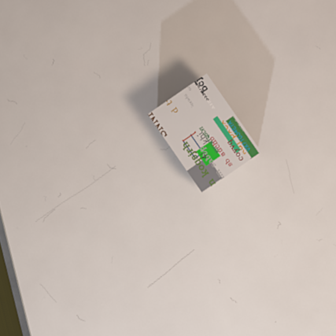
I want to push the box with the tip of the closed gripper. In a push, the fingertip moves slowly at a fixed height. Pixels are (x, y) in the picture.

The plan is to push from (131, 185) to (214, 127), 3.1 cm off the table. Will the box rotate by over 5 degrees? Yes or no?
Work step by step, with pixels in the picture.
In the picture, it goes mostly right.
The center of mass is at (205, 135).
The push's line passes through the center of mass.
Pushing right, through the center of mass, slides it with almost no turn.
Answer: No
